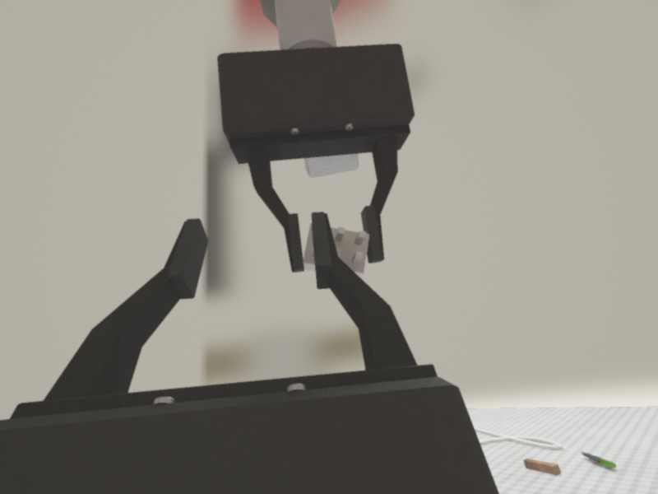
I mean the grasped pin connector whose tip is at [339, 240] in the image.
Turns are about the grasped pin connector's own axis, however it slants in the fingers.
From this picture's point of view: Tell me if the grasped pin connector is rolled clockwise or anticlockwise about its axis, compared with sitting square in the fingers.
clockwise
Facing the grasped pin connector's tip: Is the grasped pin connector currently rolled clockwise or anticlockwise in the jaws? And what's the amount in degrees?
clockwise, 17 deg
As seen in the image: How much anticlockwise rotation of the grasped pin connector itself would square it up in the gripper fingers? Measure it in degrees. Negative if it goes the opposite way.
17
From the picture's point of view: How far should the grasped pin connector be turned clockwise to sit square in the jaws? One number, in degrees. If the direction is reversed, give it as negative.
-17
